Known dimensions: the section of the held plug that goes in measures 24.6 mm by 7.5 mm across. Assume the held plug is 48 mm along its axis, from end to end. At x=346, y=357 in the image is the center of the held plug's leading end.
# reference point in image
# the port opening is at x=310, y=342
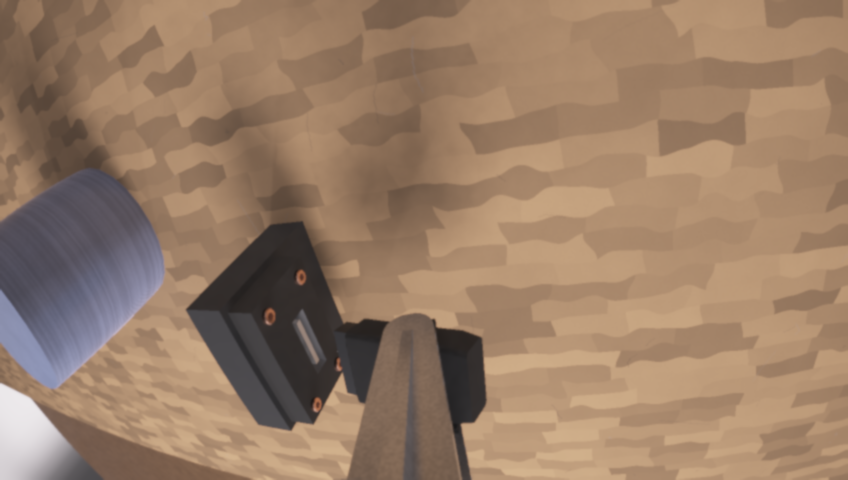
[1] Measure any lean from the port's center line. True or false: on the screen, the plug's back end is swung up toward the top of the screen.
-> False
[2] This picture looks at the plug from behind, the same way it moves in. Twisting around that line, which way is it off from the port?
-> Clockwise.
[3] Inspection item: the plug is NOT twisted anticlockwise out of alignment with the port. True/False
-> True
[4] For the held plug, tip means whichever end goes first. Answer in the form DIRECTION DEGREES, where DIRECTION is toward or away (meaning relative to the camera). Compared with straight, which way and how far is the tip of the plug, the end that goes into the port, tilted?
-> away 7
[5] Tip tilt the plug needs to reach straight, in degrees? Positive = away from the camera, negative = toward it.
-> -7°
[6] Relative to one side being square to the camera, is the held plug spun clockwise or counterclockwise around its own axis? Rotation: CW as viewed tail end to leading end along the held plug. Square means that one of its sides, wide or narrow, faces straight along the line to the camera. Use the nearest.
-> Counterclockwise
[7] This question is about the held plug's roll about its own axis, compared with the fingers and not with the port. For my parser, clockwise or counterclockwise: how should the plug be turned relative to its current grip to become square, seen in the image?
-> counterclockwise
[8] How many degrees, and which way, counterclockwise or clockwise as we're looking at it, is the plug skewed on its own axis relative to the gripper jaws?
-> 15 degrees clockwise
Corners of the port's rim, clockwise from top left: x=302, y=308, x=326, y=359, x=317, y=374, x=292, y=323
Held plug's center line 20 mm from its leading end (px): x=395, y=367
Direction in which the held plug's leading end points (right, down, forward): [-0.88, -0.02, 0.47]
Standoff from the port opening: 15.9 mm
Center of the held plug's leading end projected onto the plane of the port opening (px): x=308, y=355
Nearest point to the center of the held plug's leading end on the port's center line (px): x=347, y=344
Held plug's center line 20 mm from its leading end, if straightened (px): x=399, y=360
